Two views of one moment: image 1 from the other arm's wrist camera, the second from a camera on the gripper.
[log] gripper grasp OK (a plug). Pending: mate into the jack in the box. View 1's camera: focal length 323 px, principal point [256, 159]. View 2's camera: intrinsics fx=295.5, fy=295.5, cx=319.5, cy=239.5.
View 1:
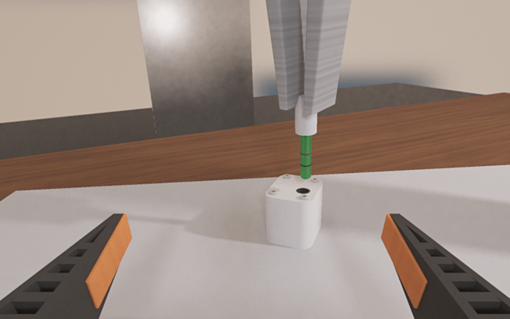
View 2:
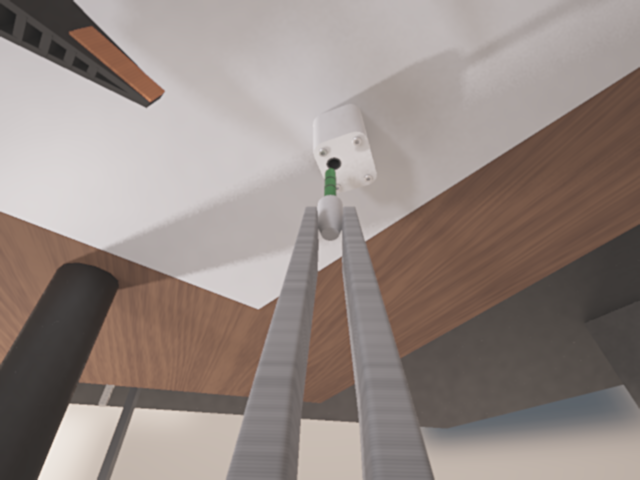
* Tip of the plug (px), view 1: [305, 177]
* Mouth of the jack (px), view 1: [303, 190]
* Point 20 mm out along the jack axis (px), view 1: [303, 161]
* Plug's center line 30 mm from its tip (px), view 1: [305, 131]
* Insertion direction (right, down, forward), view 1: [0.04, 0.94, 0.35]
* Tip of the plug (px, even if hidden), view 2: [330, 172]
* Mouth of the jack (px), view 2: [333, 163]
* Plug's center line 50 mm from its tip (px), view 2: [330, 233]
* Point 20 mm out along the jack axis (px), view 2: [335, 185]
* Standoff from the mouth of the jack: 10.1 mm
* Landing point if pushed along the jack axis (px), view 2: [329, 162]
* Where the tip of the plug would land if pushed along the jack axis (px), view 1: [305, 192]
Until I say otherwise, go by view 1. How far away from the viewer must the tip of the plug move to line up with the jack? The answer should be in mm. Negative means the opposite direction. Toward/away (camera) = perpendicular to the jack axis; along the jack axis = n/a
2.5
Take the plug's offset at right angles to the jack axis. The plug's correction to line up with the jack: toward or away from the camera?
Away
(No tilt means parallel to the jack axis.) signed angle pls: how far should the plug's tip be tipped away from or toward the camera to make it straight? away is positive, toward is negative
-6°
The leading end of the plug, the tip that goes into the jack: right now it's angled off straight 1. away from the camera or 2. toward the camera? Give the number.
1
